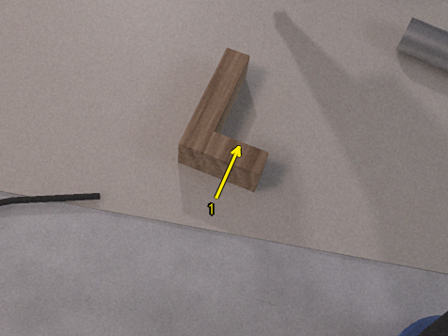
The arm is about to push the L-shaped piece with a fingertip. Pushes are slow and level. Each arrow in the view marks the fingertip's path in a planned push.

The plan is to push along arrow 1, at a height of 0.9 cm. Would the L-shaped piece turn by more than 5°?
Yes
